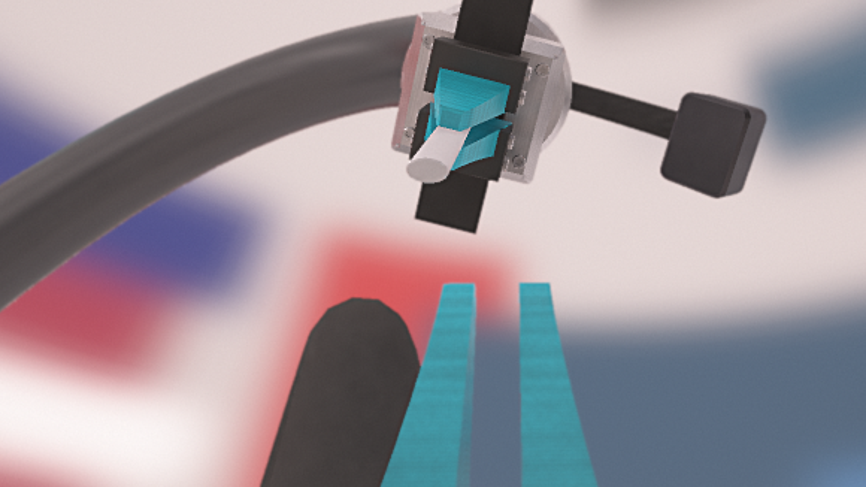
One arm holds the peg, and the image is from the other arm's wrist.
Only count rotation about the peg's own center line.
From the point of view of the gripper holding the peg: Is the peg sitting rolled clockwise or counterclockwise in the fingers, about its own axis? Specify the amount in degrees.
9.5° clockwise

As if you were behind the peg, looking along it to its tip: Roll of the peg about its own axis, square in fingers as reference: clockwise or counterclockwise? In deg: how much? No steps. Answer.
9.5° clockwise

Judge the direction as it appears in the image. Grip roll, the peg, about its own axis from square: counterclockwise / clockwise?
counterclockwise

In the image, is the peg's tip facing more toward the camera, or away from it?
toward

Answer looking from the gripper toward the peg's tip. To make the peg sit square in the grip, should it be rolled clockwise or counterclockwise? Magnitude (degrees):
9.5° counterclockwise
